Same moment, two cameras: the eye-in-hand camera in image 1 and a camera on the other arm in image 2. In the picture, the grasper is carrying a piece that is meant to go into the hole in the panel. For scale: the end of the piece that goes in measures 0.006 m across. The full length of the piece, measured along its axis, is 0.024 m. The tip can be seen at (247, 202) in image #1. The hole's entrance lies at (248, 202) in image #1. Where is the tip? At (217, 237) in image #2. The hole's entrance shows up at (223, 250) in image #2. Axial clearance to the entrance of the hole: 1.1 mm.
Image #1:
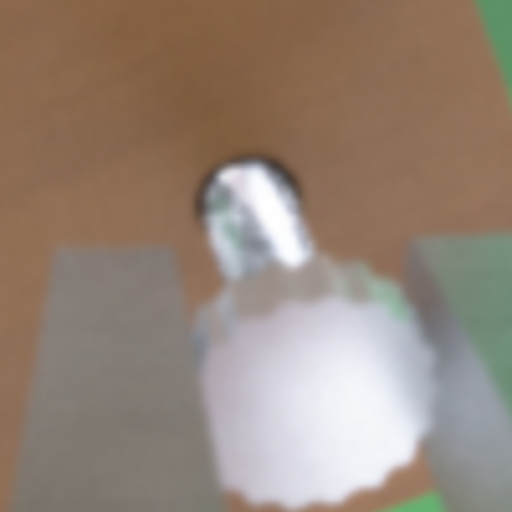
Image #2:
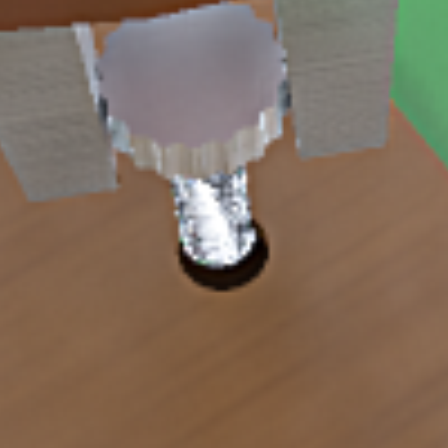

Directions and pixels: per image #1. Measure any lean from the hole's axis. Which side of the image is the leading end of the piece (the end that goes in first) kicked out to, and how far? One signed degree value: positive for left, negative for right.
2°
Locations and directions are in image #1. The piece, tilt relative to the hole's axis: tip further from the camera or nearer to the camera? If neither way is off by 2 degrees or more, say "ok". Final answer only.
Further
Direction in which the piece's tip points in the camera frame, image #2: [-0.03, 0.50, 0.86]
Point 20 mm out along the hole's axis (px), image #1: (294, 384)
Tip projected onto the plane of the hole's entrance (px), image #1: (244, 194)
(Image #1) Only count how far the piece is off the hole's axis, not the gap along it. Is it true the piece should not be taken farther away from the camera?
No
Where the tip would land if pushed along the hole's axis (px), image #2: (219, 243)
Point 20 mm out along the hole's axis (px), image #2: (199, 126)
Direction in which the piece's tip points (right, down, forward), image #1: [-0.04, -0.42, 0.91]
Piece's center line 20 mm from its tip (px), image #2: (195, 97)
